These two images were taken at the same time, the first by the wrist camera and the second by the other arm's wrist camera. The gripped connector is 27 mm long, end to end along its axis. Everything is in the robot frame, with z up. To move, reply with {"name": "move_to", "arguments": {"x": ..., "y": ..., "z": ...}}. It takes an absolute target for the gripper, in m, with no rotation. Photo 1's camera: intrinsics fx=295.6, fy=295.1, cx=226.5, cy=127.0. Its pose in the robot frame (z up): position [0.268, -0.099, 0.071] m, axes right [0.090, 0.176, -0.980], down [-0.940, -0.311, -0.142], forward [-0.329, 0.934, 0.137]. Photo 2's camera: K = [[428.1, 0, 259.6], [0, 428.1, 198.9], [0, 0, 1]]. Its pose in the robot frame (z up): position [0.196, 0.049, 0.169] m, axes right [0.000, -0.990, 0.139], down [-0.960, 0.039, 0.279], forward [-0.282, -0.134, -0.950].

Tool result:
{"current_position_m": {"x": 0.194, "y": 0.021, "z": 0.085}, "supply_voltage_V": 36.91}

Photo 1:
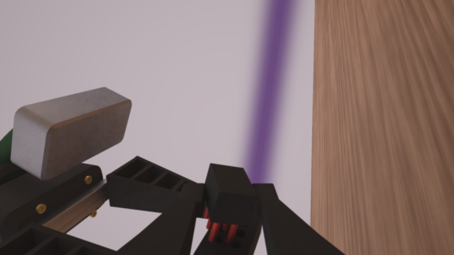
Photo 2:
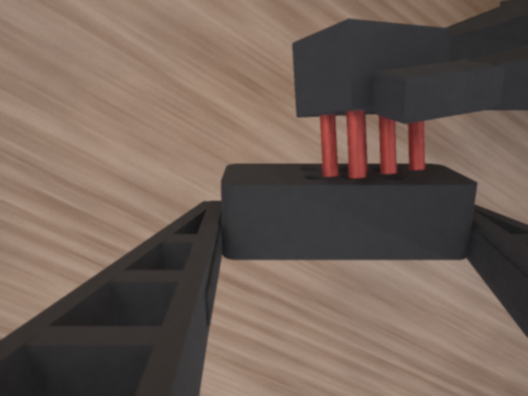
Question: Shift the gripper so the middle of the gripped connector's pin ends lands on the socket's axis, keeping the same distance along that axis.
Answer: {"name": "move_to", "arguments": {"x": 0.194, "y": 0.023, "z": 0.078}}
